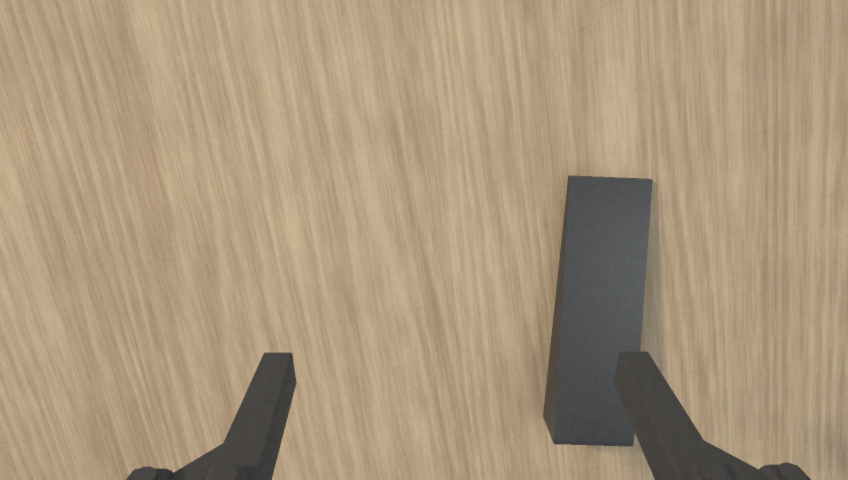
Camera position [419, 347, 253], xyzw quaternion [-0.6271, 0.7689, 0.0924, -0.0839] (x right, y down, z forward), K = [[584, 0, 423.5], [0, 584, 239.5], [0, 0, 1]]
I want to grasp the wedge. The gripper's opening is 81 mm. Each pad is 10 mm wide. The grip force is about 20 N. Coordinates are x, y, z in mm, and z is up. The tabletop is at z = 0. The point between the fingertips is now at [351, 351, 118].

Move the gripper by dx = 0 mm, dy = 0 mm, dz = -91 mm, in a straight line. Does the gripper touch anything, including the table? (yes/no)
no
